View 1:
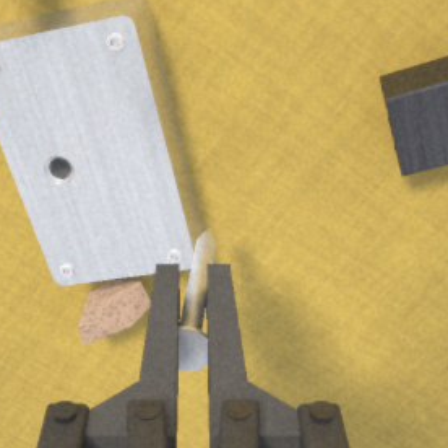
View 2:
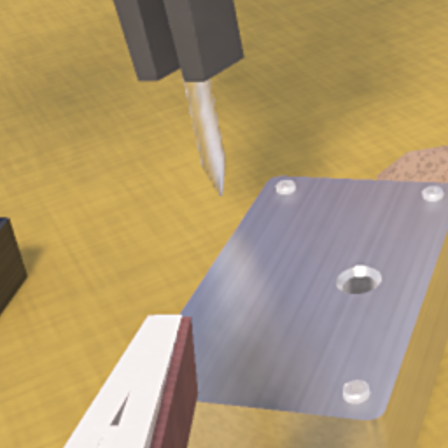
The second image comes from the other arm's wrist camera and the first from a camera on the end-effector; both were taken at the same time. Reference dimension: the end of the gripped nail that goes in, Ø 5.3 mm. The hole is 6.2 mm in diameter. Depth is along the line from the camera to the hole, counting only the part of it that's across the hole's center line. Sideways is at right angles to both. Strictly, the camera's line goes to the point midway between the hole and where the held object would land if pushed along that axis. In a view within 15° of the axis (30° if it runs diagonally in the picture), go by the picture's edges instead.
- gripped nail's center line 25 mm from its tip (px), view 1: (199, 279)
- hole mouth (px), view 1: (59, 170)
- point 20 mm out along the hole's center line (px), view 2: (346, 189)
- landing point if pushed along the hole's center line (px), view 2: (222, 206)
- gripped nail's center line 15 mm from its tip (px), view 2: (207, 134)
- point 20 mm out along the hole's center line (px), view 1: (38, 206)
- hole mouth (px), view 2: (358, 280)
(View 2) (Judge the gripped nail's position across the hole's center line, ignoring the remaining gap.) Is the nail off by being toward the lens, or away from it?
Away from the lens, 36 mm.
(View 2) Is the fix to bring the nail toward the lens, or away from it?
Toward the lens, 36 mm.
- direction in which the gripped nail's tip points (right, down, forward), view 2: [0.11, 0.89, 0.45]
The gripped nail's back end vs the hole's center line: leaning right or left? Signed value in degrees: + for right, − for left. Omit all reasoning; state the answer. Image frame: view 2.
-0.2
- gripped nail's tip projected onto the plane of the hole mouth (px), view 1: (209, 224)
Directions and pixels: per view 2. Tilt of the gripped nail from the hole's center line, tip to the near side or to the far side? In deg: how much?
0.4° to the far side
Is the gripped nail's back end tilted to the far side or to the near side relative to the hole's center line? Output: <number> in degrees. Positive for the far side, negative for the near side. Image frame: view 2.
-0.4
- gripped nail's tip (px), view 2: (220, 195)
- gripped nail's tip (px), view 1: (208, 229)
